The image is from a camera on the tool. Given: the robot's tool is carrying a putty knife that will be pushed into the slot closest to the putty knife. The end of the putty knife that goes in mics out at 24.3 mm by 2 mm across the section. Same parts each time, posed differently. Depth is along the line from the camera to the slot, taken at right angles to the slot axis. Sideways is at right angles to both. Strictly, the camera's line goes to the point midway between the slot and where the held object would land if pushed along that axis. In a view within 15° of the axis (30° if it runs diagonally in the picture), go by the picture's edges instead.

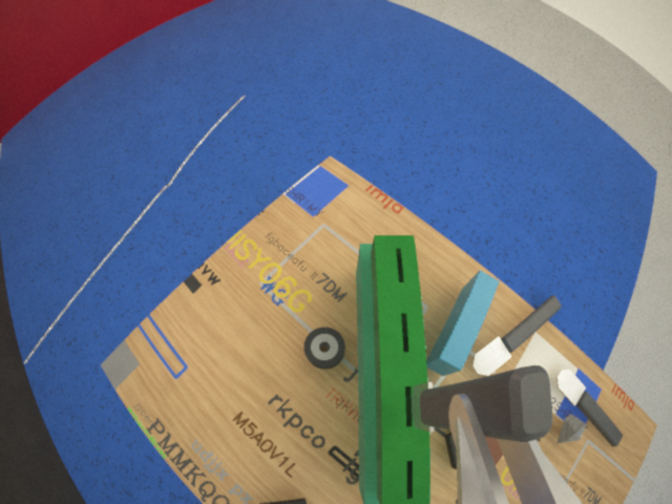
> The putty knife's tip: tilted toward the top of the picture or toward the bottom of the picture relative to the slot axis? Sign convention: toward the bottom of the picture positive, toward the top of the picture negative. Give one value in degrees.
0

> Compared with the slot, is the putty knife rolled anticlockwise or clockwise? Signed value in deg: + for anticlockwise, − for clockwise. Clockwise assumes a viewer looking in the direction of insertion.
0

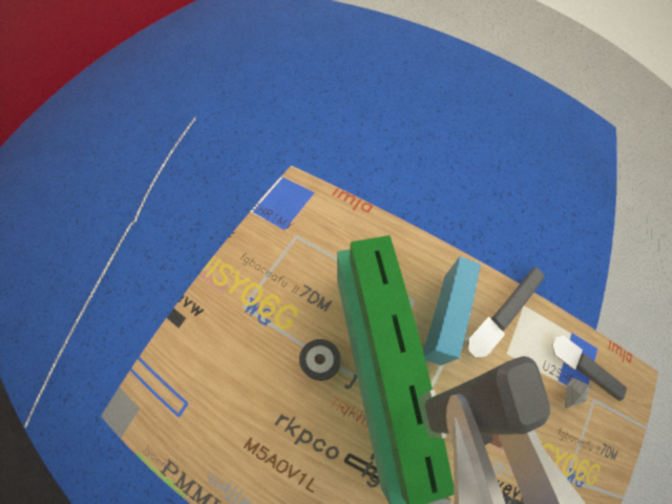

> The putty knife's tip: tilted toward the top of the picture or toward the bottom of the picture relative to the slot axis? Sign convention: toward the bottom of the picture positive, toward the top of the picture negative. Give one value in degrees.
4

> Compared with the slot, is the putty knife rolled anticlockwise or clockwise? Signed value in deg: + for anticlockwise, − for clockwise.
0

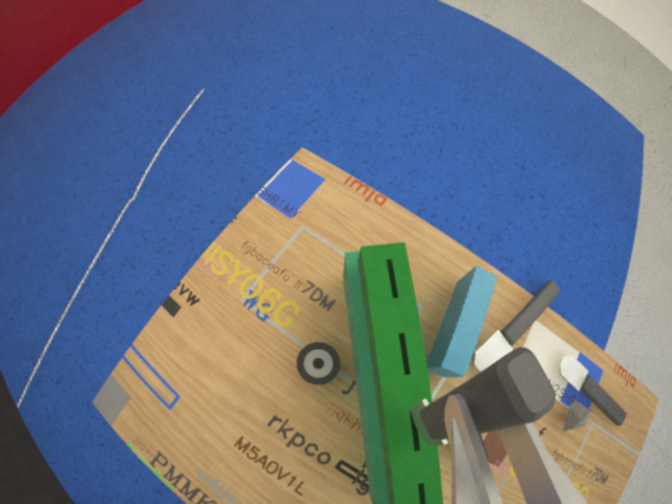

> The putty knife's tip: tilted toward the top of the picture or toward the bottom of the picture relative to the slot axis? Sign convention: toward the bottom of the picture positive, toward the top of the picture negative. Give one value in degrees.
13

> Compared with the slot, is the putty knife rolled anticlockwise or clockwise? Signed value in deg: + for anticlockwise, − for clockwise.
15

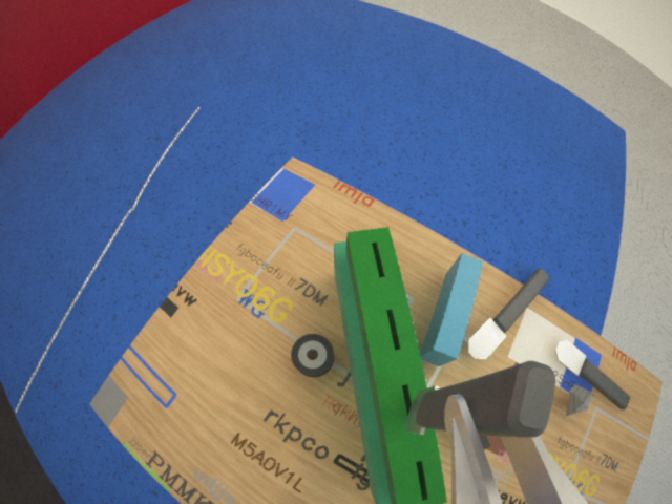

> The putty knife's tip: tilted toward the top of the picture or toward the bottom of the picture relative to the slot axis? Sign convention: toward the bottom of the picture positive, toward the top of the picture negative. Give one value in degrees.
2

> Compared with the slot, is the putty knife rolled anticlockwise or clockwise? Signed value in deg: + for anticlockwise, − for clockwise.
-31

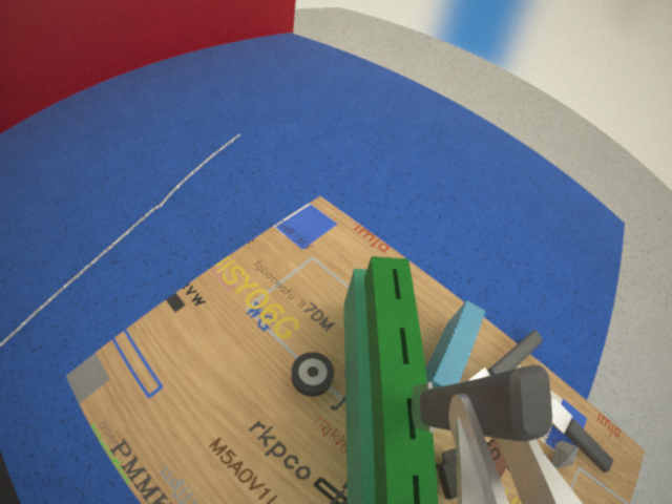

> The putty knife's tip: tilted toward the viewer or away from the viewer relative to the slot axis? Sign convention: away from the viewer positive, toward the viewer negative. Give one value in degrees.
12

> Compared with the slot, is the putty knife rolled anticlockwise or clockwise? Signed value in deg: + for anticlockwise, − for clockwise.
0
